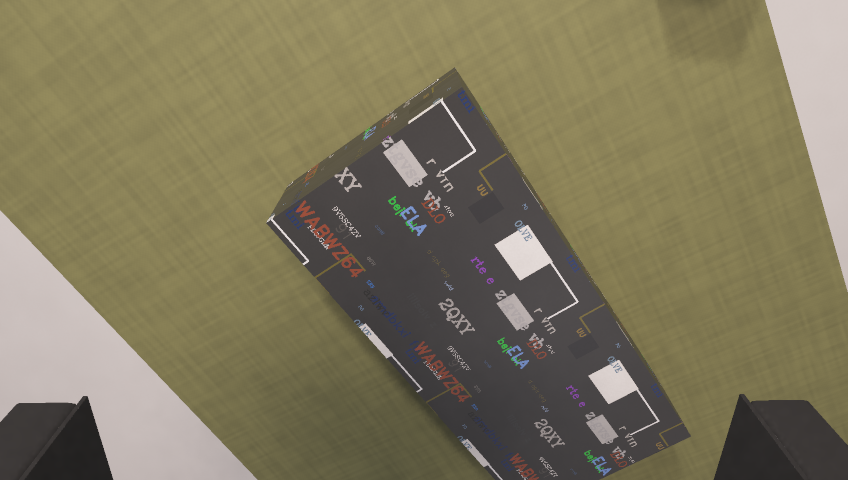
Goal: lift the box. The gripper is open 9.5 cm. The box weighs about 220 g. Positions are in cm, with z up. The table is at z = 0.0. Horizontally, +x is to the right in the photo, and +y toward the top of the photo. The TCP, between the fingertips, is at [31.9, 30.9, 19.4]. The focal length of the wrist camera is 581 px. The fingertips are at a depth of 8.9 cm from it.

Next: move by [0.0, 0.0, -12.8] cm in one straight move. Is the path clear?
Yes
